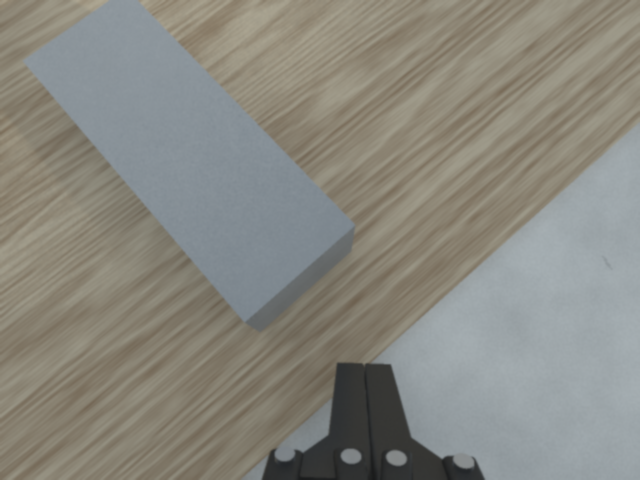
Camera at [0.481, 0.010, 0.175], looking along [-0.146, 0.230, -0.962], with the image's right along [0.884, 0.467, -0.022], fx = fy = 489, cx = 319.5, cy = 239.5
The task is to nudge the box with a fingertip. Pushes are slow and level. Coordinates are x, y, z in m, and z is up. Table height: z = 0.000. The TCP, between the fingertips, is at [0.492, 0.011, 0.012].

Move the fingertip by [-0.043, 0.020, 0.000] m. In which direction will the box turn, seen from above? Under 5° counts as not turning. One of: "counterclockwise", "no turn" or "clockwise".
no turn

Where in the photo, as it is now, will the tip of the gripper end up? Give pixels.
[276, 276]
